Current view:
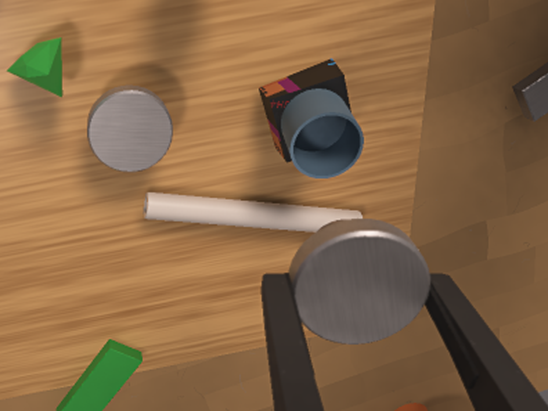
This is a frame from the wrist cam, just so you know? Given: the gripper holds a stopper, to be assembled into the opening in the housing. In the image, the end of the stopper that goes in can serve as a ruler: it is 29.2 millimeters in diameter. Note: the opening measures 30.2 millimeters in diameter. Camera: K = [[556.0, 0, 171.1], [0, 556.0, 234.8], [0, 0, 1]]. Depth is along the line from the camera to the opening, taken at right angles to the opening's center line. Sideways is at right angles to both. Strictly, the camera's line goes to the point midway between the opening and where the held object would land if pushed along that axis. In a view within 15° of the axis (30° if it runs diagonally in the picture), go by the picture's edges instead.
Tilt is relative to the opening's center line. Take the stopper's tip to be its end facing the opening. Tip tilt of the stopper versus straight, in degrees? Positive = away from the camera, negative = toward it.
+7°
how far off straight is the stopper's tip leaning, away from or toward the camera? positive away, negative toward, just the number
+7°
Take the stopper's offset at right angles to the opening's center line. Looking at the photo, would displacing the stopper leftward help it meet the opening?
No
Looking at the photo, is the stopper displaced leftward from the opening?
Yes
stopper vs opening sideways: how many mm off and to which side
10.4 mm, left
